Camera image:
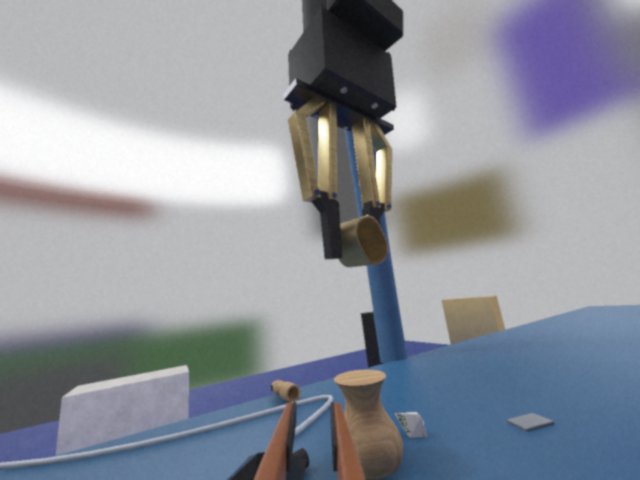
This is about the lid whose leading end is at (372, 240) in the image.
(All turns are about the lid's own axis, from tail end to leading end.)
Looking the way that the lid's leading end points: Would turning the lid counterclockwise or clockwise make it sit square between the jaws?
counterclockwise
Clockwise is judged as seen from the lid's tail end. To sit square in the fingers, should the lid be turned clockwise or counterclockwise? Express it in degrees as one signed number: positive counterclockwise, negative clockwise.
31
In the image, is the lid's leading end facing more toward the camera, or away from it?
toward
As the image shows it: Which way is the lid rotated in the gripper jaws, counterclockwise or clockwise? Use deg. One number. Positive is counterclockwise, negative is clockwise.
31
